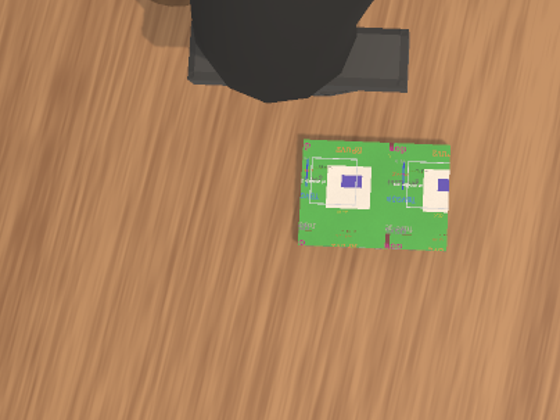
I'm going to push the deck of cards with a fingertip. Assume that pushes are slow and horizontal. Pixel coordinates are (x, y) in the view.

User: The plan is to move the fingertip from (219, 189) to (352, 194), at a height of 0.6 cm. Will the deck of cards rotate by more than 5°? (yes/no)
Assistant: no

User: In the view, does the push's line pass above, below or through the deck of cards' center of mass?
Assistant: Through it

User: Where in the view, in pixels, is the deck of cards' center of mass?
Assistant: (375, 195)

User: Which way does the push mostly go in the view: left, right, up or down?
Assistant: right
